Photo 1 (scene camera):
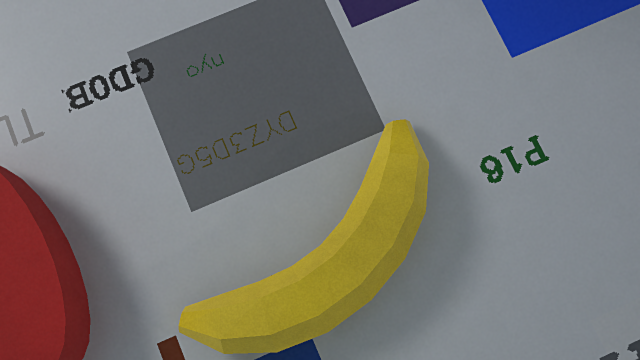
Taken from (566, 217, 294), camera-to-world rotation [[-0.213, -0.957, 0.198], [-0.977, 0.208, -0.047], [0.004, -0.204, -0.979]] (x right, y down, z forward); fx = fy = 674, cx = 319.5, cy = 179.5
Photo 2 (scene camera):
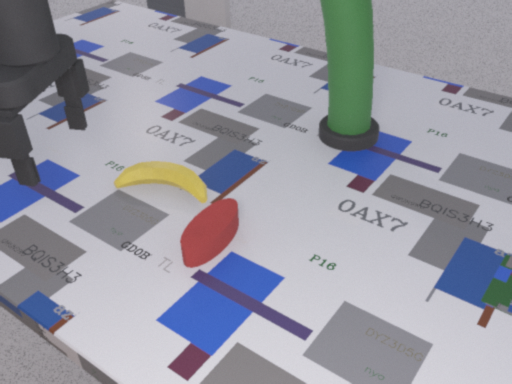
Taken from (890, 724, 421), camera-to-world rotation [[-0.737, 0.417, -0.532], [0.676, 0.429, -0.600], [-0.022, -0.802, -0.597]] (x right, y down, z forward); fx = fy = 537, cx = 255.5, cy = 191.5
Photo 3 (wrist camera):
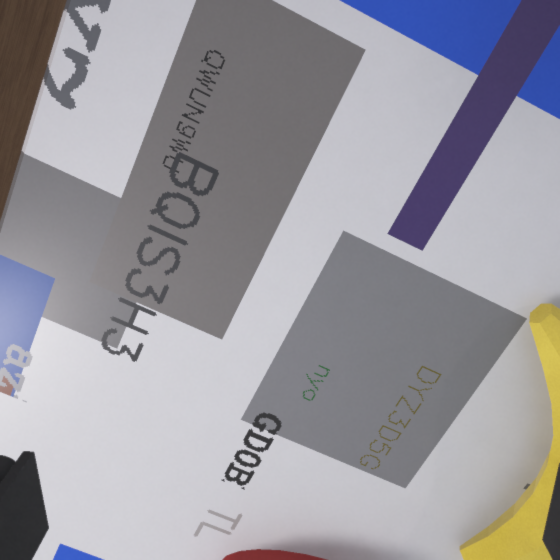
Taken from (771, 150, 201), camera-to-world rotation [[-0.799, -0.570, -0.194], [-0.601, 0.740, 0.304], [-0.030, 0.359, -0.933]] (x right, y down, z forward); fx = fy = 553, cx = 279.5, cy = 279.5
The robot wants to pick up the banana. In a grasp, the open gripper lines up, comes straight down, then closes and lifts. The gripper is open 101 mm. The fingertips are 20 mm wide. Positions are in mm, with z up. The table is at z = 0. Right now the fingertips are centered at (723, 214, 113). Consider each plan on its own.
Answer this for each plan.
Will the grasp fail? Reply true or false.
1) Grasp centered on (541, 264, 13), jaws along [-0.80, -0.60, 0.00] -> true
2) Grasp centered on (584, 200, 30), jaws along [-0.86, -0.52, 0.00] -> true
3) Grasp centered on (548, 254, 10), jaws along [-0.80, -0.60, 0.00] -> true
